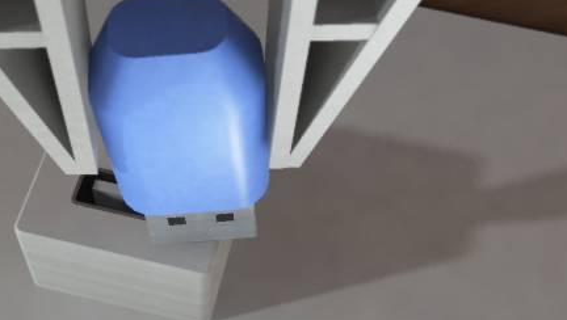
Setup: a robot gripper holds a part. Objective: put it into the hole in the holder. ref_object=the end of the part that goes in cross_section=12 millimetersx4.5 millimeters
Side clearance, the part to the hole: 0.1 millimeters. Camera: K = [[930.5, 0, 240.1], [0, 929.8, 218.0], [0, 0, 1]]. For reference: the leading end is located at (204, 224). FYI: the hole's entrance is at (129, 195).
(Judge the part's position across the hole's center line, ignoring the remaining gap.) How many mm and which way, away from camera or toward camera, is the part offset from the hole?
6 mm toward the camera.
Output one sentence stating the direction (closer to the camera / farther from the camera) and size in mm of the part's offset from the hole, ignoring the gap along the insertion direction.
The part is 6 mm closer to the camera.
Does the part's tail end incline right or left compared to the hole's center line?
left
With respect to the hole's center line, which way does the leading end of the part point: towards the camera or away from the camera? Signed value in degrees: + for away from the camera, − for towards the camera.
+1
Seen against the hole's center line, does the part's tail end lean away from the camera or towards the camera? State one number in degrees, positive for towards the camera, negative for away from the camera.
+1
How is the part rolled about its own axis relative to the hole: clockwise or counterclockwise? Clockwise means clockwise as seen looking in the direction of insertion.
counterclockwise
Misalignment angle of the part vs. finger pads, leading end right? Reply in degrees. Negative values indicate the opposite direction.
+5
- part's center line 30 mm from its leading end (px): (175, 70)
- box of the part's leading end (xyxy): [152, 203, 257, 245]
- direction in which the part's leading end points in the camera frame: [0.05, 0.45, 0.89]
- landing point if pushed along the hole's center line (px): (204, 231)
